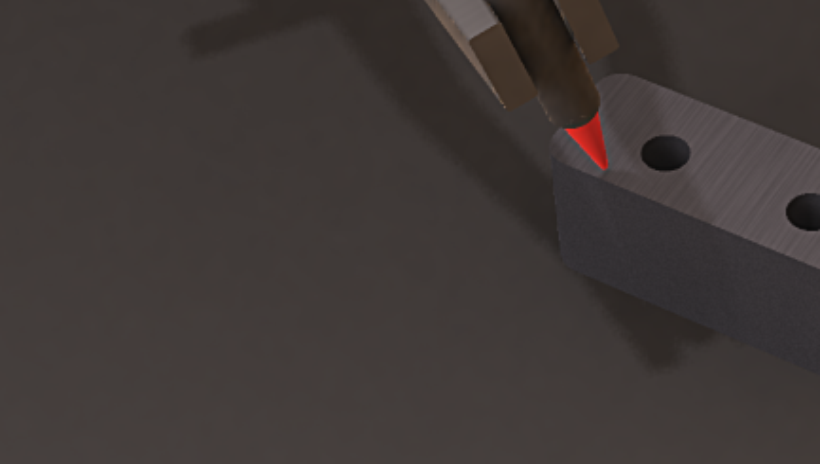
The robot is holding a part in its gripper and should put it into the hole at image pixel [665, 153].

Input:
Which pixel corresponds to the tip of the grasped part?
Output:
(604, 165)

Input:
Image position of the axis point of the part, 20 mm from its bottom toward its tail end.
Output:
(571, 100)

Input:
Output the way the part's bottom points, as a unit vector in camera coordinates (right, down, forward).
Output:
[0.17, 0.35, 0.92]

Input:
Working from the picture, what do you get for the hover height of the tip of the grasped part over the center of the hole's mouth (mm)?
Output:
2

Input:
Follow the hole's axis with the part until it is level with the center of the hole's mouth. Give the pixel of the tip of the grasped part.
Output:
(604, 172)

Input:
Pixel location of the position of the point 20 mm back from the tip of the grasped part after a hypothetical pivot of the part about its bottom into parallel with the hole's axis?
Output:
(596, 70)

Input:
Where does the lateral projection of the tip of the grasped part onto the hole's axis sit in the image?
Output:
(665, 146)

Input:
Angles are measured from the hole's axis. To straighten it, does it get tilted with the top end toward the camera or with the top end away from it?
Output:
Top away

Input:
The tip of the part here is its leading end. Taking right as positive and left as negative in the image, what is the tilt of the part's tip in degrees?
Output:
11°

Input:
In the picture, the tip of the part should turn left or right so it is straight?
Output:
left

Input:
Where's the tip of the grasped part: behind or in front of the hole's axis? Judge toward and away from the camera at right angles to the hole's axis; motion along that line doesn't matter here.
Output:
In front

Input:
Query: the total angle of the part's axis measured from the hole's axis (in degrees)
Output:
18
